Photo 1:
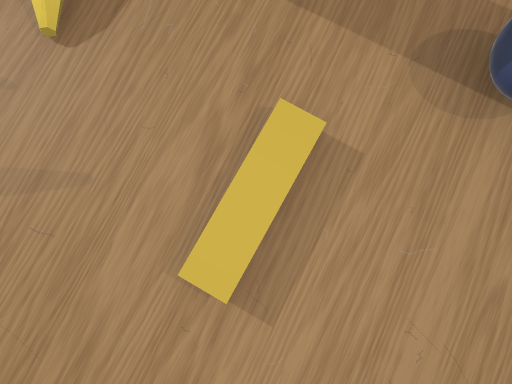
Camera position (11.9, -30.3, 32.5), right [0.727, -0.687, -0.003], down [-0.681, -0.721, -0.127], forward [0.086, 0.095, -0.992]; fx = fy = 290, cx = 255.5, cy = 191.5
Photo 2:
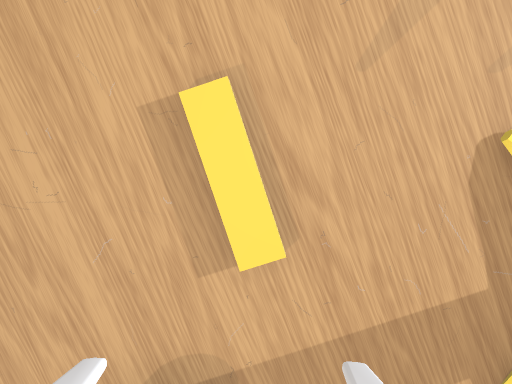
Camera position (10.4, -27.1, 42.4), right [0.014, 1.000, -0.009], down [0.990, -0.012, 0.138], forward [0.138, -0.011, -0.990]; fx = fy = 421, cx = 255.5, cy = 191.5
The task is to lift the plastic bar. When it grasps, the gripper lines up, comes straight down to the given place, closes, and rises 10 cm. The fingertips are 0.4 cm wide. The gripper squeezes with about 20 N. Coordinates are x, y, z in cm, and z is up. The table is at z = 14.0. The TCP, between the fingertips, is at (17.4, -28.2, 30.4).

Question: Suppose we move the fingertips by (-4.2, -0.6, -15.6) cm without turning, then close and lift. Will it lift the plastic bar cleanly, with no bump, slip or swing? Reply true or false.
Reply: true

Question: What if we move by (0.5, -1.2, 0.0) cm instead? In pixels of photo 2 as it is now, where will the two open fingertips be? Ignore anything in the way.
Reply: (68, 378) and (301, 381)

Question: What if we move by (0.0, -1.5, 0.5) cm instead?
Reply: (49, 372) and (293, 376)

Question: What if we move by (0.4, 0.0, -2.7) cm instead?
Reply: (133, 333) and (327, 336)

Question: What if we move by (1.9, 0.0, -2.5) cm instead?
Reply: (134, 375) and (328, 378)

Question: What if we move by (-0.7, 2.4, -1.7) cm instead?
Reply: (191, 316) and (402, 320)

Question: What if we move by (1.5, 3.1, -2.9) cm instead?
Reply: (217, 359) and (408, 362)
